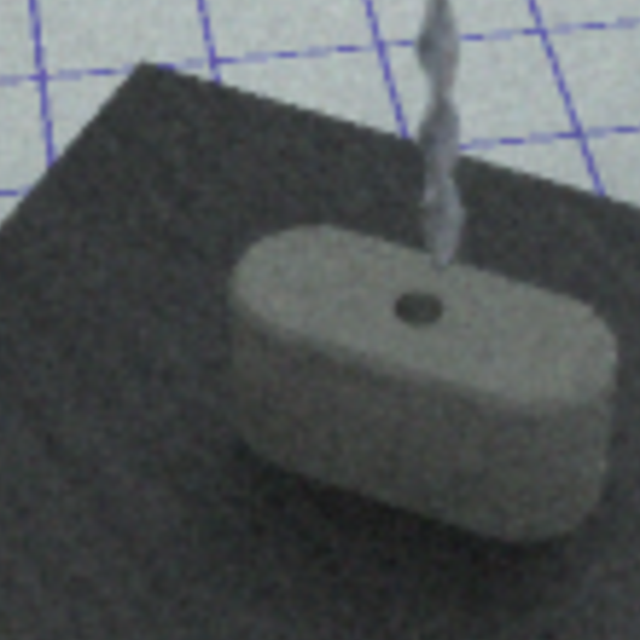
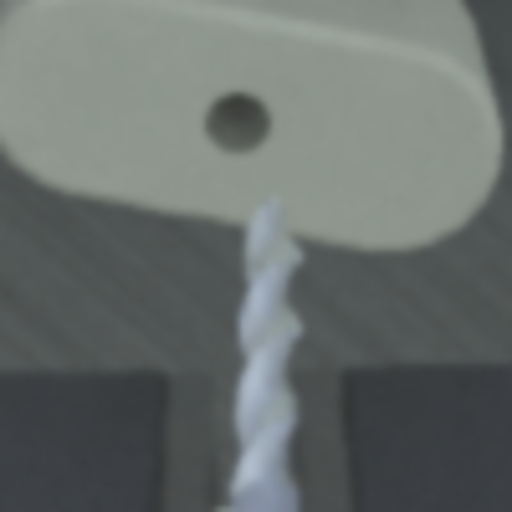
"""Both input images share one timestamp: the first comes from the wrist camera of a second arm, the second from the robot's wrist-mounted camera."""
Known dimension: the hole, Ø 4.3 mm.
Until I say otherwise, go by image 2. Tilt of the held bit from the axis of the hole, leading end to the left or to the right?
Right
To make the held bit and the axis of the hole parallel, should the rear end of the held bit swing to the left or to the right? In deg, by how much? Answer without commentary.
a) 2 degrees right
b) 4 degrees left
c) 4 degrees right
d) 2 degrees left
a
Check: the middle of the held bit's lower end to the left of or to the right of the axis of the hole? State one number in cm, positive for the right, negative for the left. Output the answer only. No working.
0.22
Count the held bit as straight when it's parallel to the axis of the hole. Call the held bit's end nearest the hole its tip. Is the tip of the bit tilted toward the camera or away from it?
toward
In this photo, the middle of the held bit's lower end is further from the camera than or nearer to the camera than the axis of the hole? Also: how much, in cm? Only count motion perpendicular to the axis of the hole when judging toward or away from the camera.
Further, 0.30 cm
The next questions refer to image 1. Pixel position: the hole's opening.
(418, 308)
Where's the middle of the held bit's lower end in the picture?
(440, 259)
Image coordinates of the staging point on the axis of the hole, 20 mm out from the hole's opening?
(423, 130)
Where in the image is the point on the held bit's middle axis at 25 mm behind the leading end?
(436, 24)
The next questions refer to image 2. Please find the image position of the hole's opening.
(237, 123)
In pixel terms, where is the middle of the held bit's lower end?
(274, 222)
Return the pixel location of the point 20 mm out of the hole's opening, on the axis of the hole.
(238, 258)
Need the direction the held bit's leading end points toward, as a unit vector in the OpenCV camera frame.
[0.00, -0.49, 0.87]
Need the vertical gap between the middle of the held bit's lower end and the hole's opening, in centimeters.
0.89 cm
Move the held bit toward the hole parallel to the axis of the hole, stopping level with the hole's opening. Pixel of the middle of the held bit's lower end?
(272, 164)
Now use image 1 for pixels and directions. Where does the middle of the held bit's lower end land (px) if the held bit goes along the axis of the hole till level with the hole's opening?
(437, 335)
